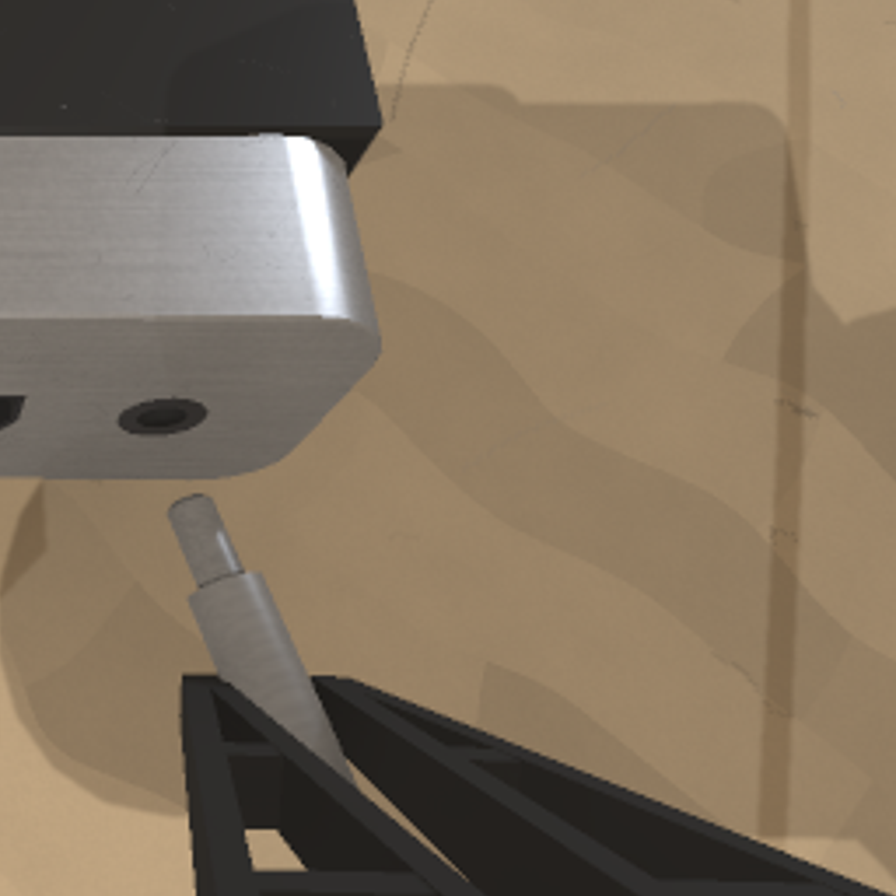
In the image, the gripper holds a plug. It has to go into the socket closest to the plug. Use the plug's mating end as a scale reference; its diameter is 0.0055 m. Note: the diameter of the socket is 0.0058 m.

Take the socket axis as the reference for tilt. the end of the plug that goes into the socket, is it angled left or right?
left
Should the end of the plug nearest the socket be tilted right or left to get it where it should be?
right
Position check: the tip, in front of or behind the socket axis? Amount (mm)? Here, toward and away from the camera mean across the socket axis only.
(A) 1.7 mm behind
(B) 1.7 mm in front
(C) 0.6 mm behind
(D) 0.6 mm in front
A
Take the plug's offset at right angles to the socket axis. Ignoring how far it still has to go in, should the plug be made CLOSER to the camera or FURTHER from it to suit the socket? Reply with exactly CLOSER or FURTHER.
CLOSER
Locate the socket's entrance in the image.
[162, 417]
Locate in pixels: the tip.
[186, 500]
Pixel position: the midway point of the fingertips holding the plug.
[263, 696]
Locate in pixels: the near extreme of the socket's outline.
[160, 407]
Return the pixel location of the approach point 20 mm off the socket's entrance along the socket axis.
[179, 575]
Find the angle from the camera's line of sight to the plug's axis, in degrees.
75°
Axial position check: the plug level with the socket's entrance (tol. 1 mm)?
no
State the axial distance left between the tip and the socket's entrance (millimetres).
10.4 mm
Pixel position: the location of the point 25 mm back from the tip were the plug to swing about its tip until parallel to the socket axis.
[212, 713]
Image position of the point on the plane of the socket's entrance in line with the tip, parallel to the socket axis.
[177, 421]
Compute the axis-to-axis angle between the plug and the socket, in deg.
16°
